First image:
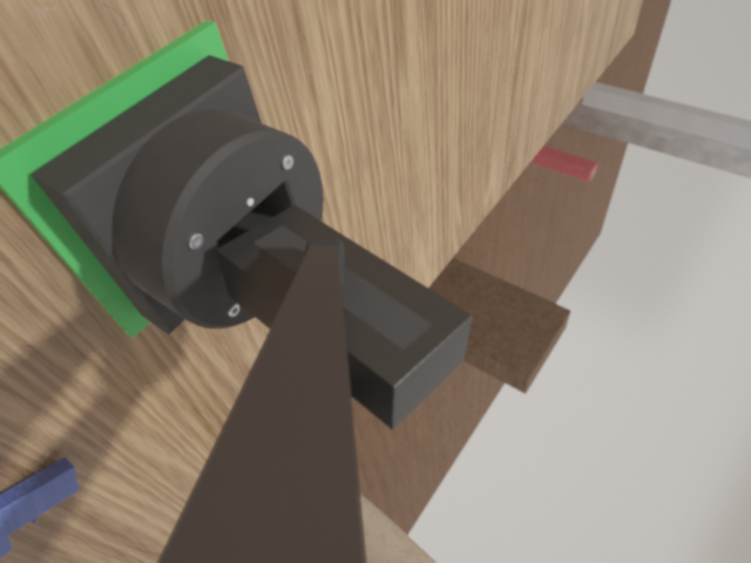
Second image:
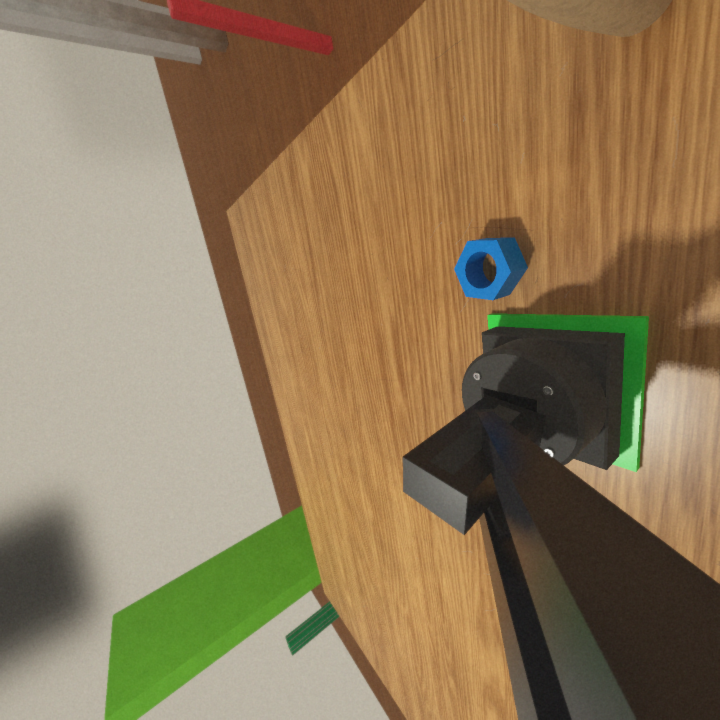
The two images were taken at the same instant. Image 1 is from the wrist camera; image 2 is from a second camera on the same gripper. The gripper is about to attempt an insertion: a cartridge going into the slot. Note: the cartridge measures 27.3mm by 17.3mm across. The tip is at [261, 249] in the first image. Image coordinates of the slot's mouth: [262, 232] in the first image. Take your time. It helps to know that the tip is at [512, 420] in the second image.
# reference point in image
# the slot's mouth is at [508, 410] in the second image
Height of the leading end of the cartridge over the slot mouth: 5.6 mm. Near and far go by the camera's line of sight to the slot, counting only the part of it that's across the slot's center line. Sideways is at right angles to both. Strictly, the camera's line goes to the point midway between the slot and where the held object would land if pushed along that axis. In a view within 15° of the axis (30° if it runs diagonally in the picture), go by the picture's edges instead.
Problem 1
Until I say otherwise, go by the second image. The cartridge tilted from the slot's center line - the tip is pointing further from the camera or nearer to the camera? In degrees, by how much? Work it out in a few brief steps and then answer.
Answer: If it were straight, the cartridge would be seen about 42° from end-on
It's seen about 37° from end-on
Its tail end leans 42 - 37 = 5° nearer to the camera, so its tip points further from the camera
Answer: further, 5°

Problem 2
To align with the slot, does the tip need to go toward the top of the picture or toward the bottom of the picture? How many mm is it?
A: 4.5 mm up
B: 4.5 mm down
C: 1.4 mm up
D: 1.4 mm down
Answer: A

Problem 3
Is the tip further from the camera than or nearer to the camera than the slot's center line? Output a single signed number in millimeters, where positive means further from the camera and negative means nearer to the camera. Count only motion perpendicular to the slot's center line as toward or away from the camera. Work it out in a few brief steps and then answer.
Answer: The second image: tip at [512, 420], slot at [508, 410]
The first image: tip at [261, 249], slot at [262, 232]
Let g be the gap along the axis, d the offset away from the second image's camera, and s the offset downward in the second image
s ≈ 4.5 mm
In the second image it looks 1.1 mm out along the axis: 0.66 g + 0.75 d - 0.01 s = 1.1
In the first image it looks 2.1 mm out along the axis: 0.78 g - 0.16 d - 0.61 s = 2.1
Solving: g = 5.5 mm, d = -3.3 mm
Answer: -3.3

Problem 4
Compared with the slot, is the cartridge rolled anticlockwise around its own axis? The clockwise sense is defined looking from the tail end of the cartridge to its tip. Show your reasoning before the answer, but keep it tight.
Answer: Across its tip, its midline runs from [485, 409] to [542, 432]
Matched to the slot, that would run from [485, 413] to [543, 427]
So it's rolled about 10° clockwise
Answer: no
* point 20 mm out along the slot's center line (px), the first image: [312, 258]
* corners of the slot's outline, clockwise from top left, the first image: [218, 242], [285, 182], [299, 224], [238, 282]
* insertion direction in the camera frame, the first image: [-0.80, -0.41, 0.44]
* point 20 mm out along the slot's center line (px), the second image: [483, 426]
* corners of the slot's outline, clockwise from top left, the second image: [482, 388], [535, 401], [536, 436], [484, 419]
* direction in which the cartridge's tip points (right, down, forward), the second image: [0.74, -0.29, 0.61]
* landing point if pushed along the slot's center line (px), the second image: [518, 415]
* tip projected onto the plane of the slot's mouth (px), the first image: [248, 242]

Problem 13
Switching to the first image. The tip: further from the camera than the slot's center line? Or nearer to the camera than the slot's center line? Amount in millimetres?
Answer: nearer, 3.5 mm

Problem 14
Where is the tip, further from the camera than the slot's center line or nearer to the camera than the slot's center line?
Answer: nearer
